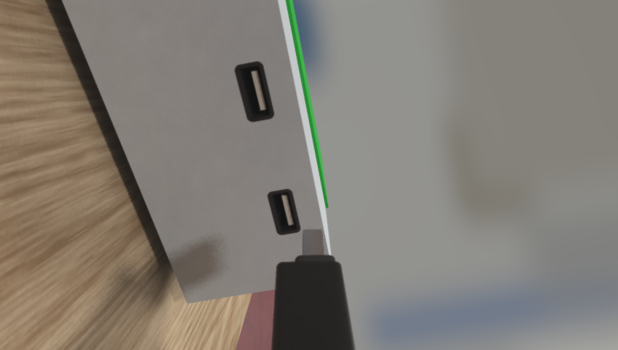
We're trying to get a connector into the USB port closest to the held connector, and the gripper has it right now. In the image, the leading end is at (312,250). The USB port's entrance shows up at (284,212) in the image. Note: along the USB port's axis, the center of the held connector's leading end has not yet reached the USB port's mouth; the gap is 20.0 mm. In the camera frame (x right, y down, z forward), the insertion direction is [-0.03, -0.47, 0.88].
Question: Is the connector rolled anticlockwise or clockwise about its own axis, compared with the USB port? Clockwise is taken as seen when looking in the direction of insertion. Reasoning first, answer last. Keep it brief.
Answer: Across its leading end, its midline runs from (302,250) to (321,250)
Matched to the USB port, that would run from (302,252) to (321,248)
So it's rolled about 11° clockwise
Answer: Clockwise
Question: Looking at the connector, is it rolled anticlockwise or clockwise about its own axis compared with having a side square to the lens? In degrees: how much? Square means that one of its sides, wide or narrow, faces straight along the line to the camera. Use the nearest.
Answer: Clockwise, 4°
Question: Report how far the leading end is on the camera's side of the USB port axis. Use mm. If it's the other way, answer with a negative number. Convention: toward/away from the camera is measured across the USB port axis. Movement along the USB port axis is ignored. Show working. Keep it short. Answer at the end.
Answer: Leading end at (312,250), USB port at (284,212)
Gap along the axis ≈ 20.0 mm
Pushed straight in, it lands at (309,205)
Its miss has a component of 7.2 px nearer to the camera
Scale that way ≈ 3.14 px/mm
Offset = 7.2 / 3.14 = 2.3 mm
Answer: 2.3
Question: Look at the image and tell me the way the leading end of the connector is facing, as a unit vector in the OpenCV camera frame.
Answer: [-0.03, -0.46, 0.89]
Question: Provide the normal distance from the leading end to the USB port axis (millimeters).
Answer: 7.2 mm
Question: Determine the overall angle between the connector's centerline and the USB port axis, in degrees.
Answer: 1°
